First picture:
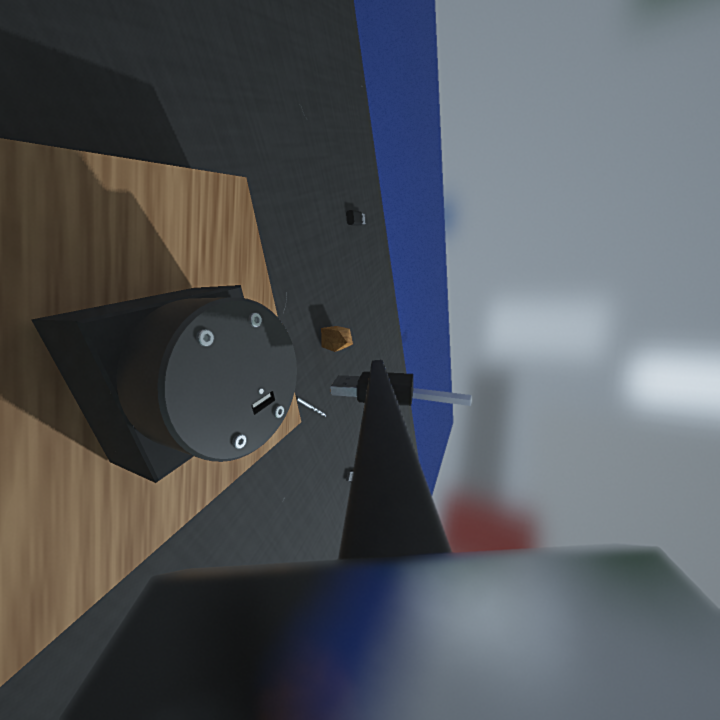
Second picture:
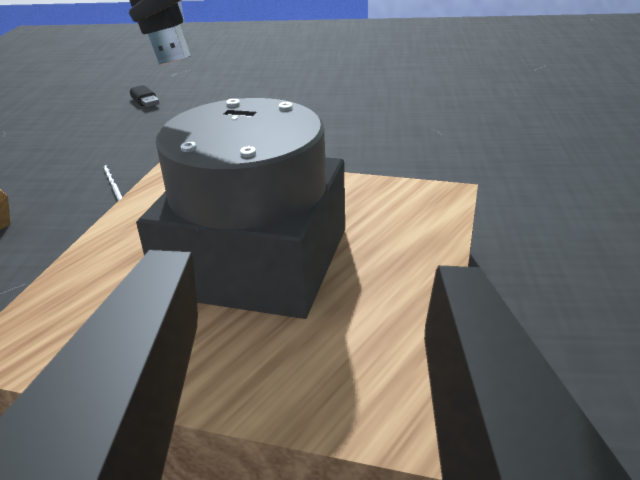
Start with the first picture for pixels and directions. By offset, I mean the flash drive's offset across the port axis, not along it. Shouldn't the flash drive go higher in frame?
No
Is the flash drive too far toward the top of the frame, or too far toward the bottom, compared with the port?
Too far toward the top
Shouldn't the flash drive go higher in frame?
No
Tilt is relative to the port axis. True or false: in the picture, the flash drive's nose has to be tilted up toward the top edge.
True
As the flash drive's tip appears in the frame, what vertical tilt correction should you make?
Tip tilted up
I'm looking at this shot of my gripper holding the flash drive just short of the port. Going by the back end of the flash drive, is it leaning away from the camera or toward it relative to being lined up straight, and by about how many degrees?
Away from the camera, 14°
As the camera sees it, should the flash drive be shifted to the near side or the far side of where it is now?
the near side
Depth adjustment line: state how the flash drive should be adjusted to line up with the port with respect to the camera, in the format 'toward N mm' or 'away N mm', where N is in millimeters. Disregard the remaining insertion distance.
toward 22 mm
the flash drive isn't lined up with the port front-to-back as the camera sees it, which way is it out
back, away from the camera
